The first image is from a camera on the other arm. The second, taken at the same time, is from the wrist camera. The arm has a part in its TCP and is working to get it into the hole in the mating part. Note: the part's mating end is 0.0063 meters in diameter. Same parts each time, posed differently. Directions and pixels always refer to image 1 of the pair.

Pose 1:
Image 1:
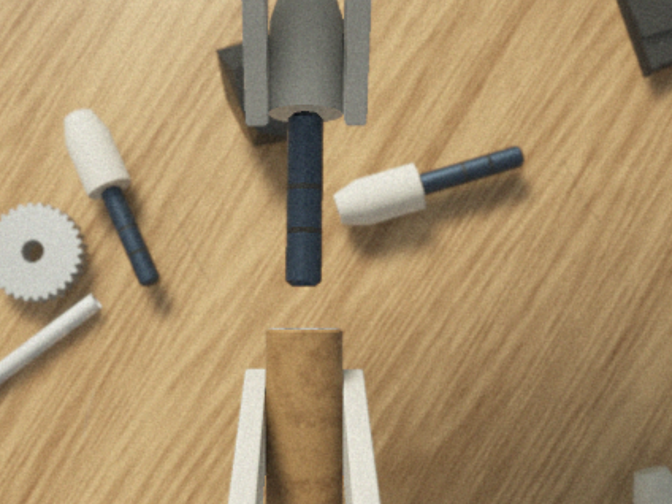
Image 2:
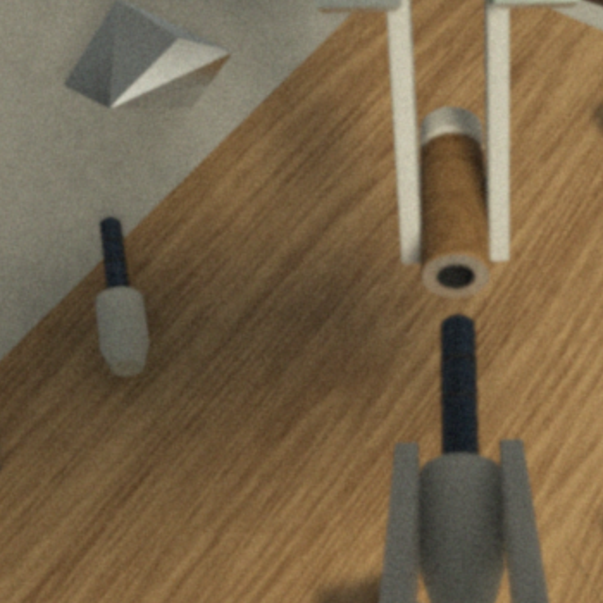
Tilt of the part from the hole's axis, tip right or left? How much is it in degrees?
left, 1°

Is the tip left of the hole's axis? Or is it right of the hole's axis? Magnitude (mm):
left, 0.1 mm

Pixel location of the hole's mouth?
[304, 328]

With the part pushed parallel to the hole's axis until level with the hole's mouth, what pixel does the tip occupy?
[303, 328]

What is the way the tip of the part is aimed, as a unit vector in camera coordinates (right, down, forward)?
[-0.01, 1.00, -0.04]

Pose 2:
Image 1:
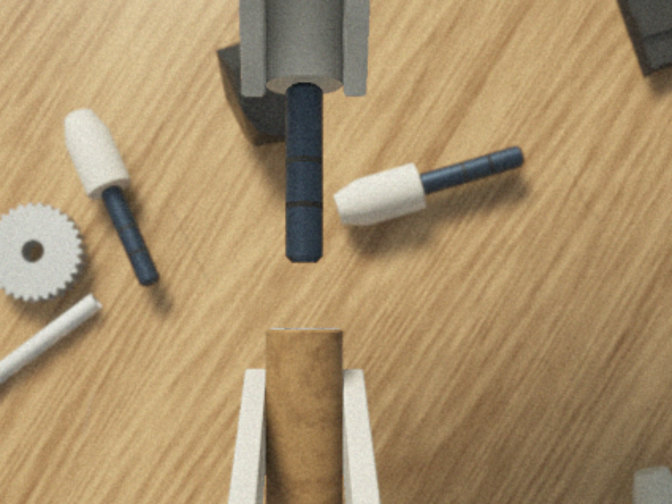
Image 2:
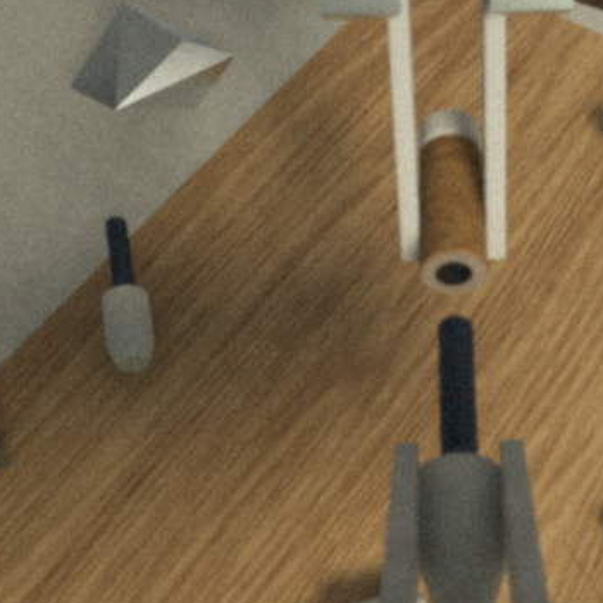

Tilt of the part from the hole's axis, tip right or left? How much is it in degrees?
0°

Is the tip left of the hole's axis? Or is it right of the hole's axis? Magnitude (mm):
0.0 mm

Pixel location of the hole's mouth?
[304, 328]

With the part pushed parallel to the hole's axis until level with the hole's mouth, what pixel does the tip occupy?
[304, 328]

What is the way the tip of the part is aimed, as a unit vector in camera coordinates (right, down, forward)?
[0.00, 1.00, -0.03]

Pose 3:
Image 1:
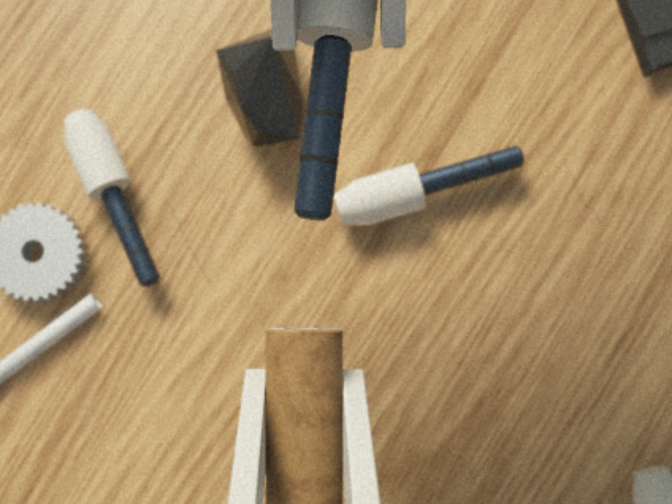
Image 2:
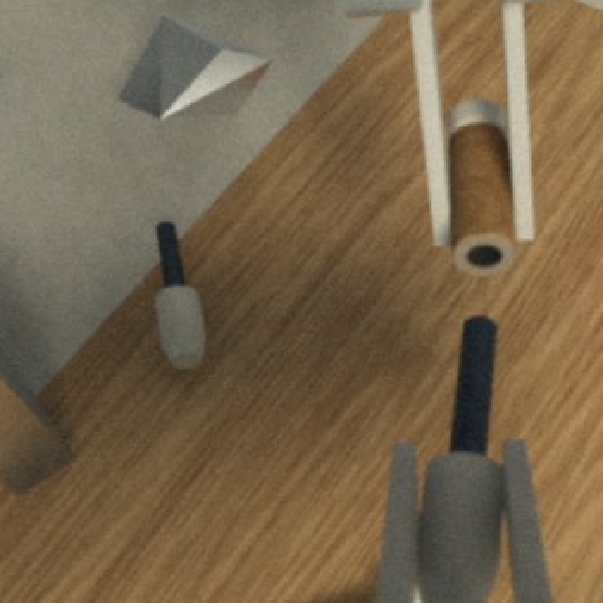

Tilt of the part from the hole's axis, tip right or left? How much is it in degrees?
left, 7°

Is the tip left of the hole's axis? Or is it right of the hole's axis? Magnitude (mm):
right, 1.3 mm

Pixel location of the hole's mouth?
[304, 328]

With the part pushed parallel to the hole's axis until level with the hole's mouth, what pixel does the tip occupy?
[311, 329]

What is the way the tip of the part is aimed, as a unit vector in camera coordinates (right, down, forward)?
[-0.12, 0.99, -0.02]
